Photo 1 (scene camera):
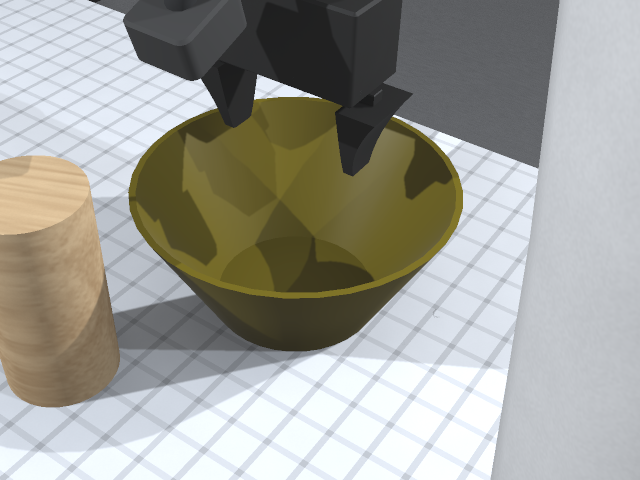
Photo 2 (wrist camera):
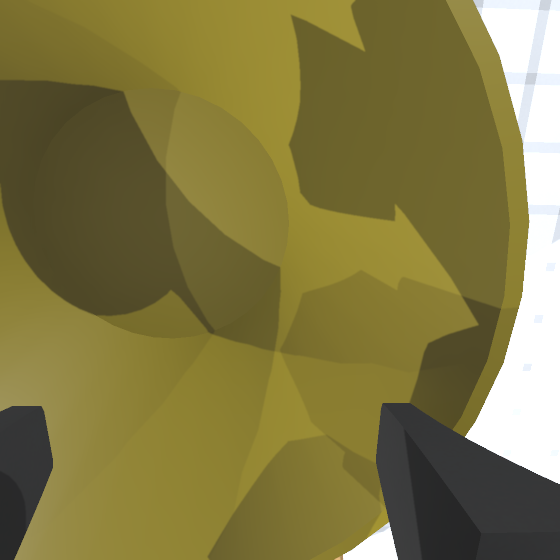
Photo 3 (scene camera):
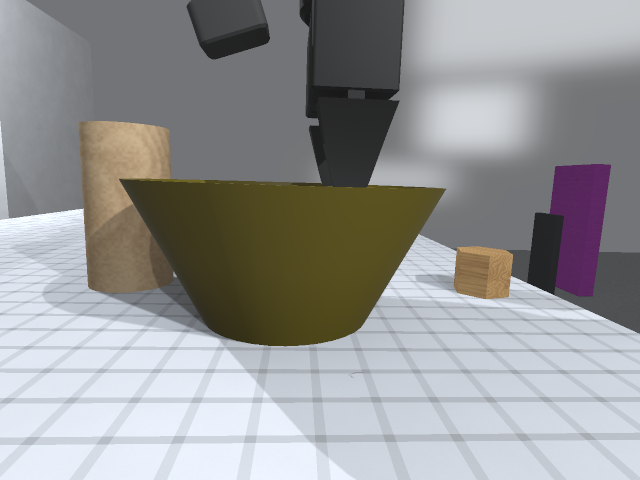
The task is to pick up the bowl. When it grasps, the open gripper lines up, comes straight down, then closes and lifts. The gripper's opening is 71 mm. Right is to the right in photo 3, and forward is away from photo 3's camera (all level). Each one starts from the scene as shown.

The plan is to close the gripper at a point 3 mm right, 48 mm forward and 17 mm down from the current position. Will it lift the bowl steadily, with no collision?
No.

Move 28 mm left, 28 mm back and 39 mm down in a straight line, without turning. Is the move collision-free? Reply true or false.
true

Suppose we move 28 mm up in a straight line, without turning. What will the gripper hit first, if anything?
Nothing
